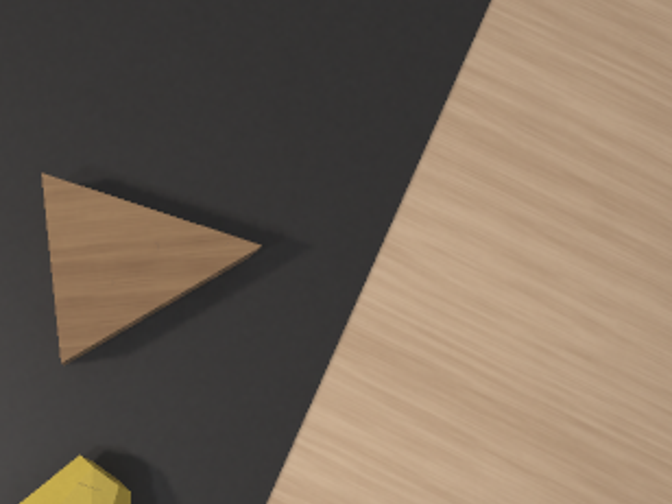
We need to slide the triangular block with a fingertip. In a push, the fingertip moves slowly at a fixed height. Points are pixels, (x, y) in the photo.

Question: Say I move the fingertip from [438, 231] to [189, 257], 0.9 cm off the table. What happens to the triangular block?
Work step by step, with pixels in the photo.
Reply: In the photo, it goes mostly left.
The center of mass is at [120, 265].
The push's line passes through the center of mass.
Pushing left, through the center of mass, slides it with almost no turn.
Answer: It slides along with almost no turn.
